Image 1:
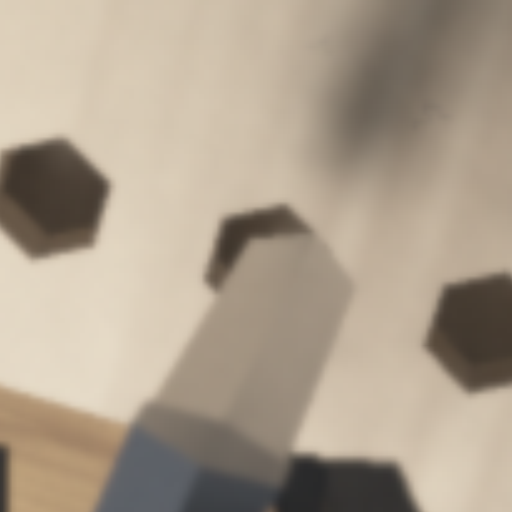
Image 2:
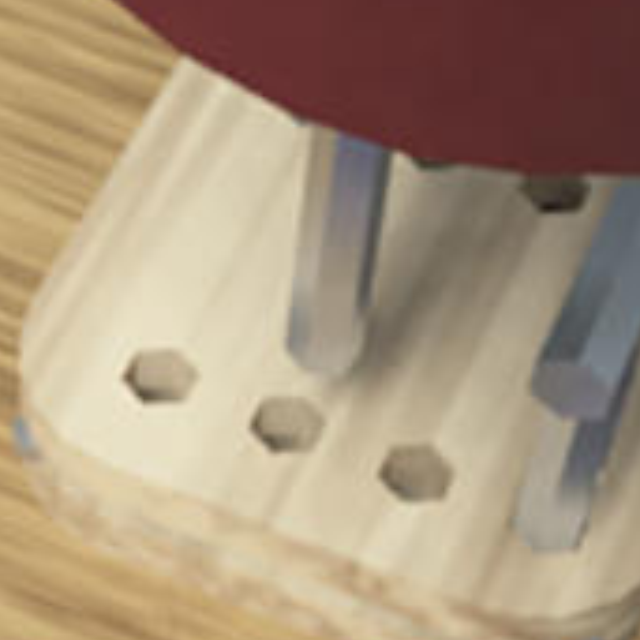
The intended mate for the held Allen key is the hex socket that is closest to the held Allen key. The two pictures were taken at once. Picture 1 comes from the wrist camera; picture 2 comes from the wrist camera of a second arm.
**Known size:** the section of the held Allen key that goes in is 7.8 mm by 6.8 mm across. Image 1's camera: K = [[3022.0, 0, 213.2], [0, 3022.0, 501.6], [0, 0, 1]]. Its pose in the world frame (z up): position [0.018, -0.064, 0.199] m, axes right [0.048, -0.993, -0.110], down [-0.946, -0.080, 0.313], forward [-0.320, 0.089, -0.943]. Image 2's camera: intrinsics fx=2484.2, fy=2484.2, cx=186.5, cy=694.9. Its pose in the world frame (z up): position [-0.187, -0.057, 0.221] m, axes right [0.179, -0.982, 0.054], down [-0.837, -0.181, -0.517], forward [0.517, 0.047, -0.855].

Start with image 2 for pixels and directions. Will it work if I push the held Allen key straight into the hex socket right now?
Not yet. Tilt the held Allen key's rear end 3 degrees toward the viewer, pivoting on its tip. Turn it 7 degrees anticlockwise, as seen from its rear end. Shift the held Allen key 2.4 mm to the left and 1.2 mm toward the viewer. Then guide it straight in.
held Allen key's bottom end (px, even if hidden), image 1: (291, 291)
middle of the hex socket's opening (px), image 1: (267, 265)
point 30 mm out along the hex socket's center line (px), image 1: (215, 401)
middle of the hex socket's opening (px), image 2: (287, 424)
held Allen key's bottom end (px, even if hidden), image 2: (322, 352)
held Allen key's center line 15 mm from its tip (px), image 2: (337, 245)
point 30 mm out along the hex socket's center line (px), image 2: (316, 228)
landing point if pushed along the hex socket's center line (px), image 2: (311, 418)
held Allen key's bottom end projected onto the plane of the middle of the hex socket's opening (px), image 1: (306, 248)
